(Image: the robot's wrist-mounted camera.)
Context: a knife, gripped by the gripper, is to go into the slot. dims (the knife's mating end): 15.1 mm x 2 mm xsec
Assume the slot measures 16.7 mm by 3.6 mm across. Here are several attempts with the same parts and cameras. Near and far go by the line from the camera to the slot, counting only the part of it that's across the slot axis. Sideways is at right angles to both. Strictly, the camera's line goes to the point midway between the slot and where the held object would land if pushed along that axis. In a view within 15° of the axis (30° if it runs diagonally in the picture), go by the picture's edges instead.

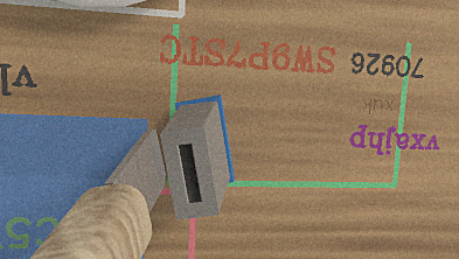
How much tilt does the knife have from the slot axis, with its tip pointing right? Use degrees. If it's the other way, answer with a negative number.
0

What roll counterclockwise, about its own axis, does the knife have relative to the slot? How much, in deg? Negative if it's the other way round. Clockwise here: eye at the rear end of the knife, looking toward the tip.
+2

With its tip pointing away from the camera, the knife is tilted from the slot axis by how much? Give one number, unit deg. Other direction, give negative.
0
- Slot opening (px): [189, 174]
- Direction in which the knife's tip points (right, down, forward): [-0.04, -0.36, 0.93]

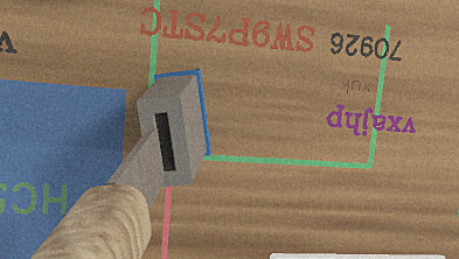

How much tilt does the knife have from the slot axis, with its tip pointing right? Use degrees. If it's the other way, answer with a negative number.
0

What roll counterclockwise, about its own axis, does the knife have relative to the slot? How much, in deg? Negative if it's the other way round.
0

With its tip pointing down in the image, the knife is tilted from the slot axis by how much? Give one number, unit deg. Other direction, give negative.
0
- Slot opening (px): [164, 142]
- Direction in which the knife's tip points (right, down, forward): [-0.04, -0.36, 0.93]

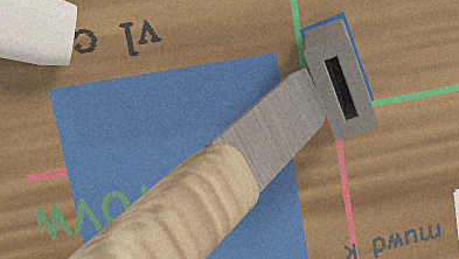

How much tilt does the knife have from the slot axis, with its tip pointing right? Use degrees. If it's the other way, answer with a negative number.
+18

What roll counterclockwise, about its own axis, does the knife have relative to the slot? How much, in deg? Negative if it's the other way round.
+6

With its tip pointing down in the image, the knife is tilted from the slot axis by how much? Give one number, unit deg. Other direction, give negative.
-7
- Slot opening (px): [341, 89]
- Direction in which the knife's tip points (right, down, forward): [0.27, -0.47, 0.84]

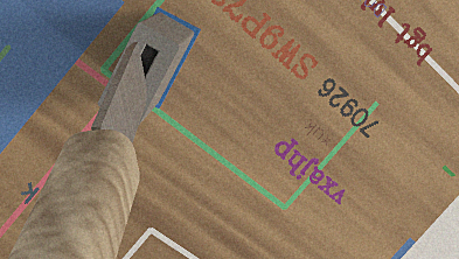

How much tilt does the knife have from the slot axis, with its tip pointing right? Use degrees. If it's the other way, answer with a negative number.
0

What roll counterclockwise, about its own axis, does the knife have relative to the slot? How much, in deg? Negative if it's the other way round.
+35

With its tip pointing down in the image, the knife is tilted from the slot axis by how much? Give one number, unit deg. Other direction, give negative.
-12
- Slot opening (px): [138, 75]
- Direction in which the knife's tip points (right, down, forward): [-0.06, -0.52, 0.85]

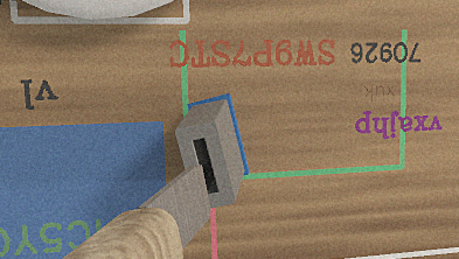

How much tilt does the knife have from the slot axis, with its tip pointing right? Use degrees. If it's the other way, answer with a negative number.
+5

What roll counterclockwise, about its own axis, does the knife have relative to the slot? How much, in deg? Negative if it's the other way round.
-3

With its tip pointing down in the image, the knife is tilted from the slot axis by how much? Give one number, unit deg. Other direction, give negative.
+4
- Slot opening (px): [205, 166]
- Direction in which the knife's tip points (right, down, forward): [0.04, -0.29, 0.96]

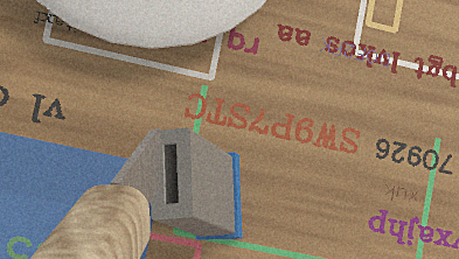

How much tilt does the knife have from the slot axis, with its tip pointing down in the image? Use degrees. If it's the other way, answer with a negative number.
-16

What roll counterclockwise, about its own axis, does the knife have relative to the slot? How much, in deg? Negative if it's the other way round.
-7

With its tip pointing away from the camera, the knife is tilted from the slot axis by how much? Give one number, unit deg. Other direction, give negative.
+23
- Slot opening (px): [170, 173]
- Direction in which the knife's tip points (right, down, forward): [-0.04, -0.36, 0.93]
